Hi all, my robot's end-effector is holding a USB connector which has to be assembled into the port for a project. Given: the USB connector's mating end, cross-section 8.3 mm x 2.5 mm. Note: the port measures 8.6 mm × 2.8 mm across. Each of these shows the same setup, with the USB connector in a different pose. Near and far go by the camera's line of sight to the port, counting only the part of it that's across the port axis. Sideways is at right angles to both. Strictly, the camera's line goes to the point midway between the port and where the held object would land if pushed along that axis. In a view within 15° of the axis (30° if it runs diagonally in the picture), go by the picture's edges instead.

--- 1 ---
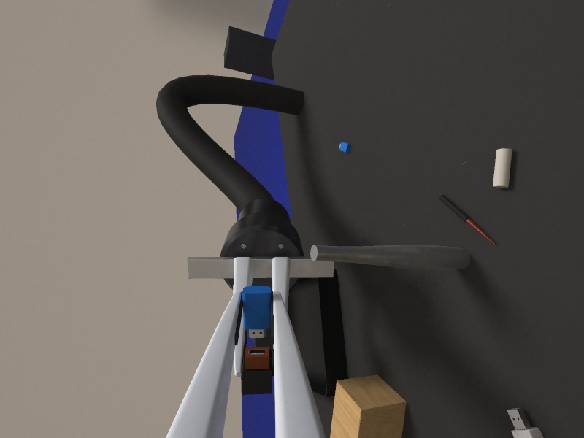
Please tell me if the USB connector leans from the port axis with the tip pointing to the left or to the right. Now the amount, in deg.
0.0 degrees

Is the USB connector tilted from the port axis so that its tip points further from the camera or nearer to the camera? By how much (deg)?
0.0 degrees

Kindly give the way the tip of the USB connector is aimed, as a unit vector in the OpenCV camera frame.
[-0.03, 0.95, 0.31]

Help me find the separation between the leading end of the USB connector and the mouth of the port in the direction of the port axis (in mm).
9.8

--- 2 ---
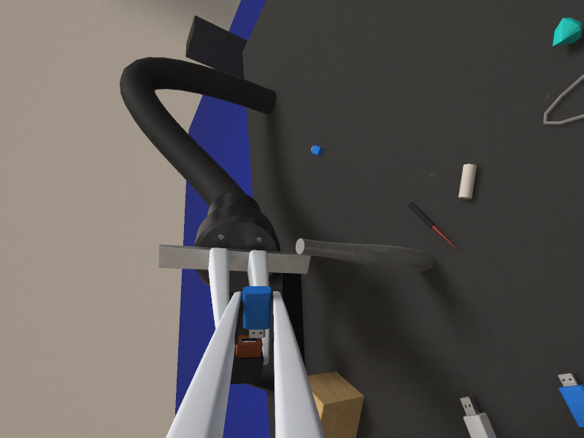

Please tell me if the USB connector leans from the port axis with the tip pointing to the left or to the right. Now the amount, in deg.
7.0 degrees right

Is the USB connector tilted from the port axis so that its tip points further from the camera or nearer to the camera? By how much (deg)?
1.2 degrees further

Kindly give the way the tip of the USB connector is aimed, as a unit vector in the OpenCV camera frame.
[-0.03, 0.95, 0.31]

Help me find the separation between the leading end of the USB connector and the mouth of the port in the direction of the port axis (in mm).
2.2

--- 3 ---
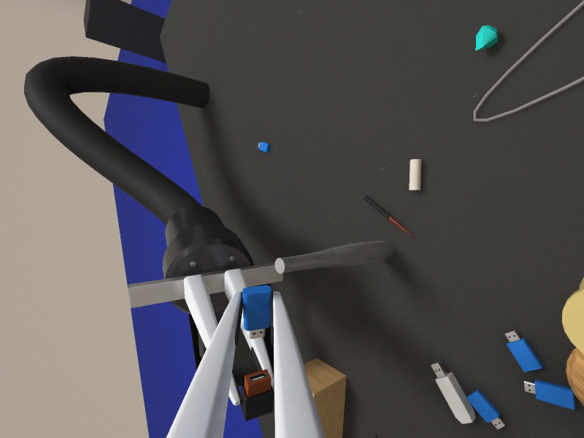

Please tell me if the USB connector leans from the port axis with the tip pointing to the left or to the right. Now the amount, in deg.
2.2 degrees right

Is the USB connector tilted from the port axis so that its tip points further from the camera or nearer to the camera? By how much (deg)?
1.7 degrees nearer

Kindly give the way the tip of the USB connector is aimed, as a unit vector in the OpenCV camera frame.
[-0.03, 0.95, 0.31]

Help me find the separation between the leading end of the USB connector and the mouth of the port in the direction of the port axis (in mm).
24.9

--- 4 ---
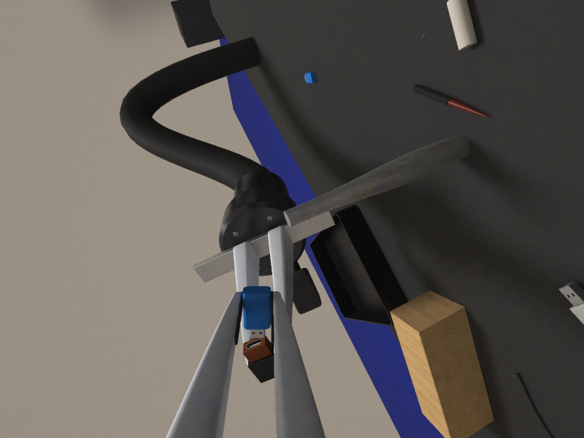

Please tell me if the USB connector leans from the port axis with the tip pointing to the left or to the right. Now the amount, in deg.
27.4 degrees left

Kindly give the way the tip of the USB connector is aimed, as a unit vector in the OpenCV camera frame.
[-0.03, 0.95, 0.31]

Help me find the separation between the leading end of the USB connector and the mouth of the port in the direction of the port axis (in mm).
3.7

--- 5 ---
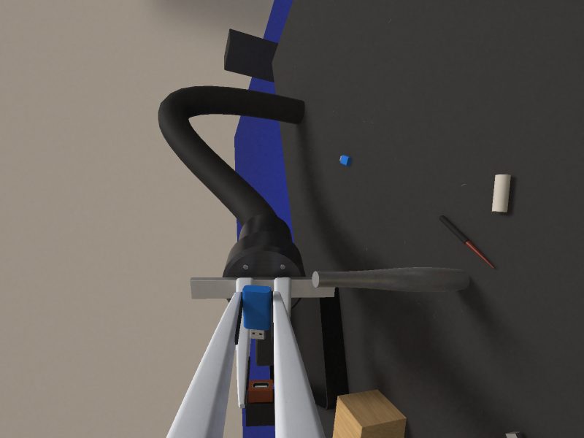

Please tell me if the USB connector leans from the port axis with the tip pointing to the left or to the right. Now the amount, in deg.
0.8 degrees right

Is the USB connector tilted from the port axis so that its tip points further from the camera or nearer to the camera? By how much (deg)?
3.6 degrees nearer

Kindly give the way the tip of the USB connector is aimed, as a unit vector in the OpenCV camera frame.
[-0.01, 0.97, 0.26]

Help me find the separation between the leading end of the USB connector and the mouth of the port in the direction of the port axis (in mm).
29.8

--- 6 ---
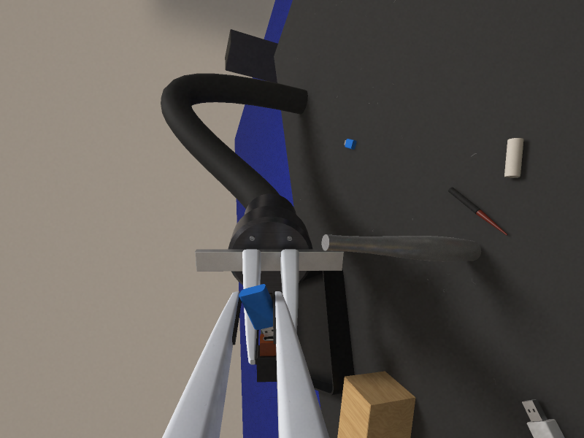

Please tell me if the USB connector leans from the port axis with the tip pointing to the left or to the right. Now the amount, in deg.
21.4 degrees right

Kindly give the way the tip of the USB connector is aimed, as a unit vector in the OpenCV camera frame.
[0.34, 0.89, 0.30]

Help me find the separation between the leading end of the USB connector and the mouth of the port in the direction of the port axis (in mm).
2.5

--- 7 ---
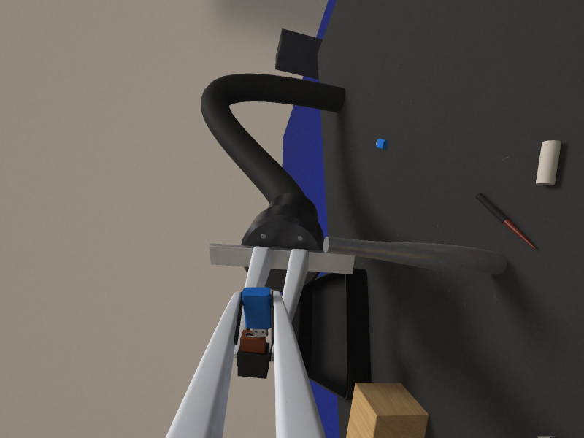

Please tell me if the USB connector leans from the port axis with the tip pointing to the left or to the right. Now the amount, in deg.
4.5 degrees right

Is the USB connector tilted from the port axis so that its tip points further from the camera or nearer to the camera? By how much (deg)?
4.5 degrees further

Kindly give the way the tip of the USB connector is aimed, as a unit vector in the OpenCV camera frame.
[0.04, 0.92, 0.40]

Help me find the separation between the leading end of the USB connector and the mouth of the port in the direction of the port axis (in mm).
1.3

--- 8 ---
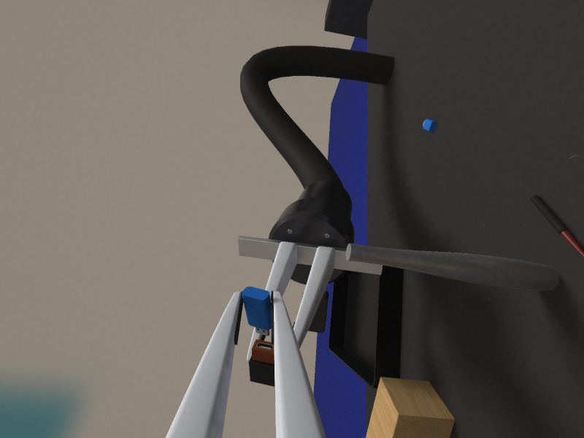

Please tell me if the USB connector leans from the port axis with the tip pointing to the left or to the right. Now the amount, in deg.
5.6 degrees right

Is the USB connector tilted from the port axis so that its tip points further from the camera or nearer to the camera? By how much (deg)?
3.3 degrees further

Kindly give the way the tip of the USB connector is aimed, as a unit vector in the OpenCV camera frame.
[0.08, 0.88, 0.47]

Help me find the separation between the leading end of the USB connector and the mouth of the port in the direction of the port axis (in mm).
8.8
